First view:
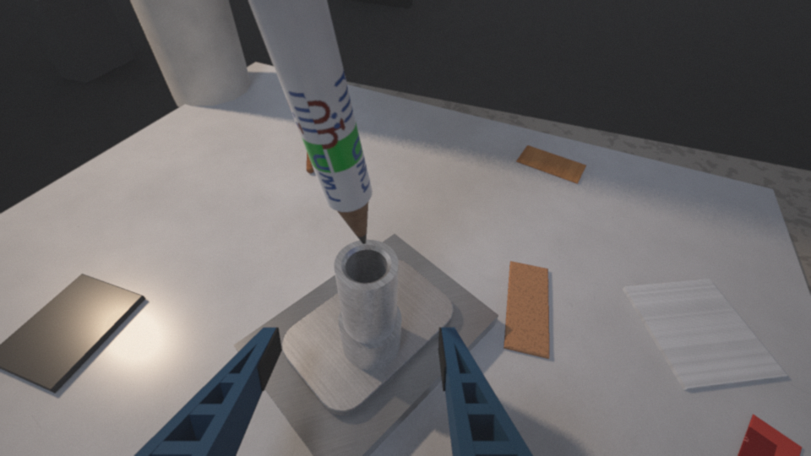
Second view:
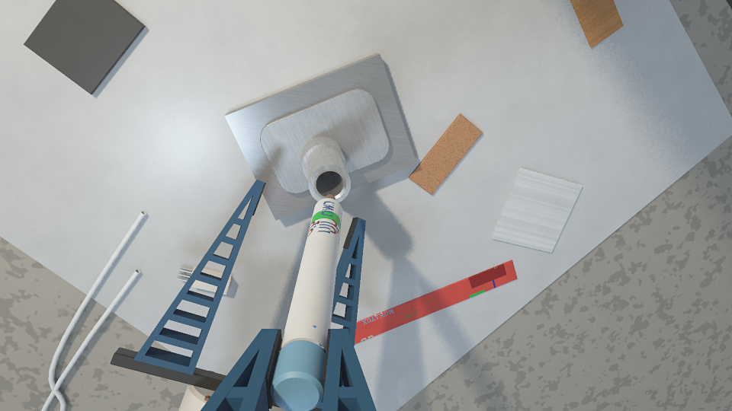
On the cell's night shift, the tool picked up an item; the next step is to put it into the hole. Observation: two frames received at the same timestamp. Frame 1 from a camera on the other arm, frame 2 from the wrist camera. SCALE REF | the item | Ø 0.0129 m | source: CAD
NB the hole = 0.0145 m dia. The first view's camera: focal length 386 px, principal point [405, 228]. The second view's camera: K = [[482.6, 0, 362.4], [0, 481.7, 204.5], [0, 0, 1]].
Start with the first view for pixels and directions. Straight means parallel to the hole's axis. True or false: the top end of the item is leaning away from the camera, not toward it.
False
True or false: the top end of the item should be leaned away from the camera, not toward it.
True
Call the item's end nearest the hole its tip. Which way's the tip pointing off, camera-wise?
Away from the camera.
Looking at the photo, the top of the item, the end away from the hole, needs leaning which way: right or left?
right
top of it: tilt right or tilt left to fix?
right
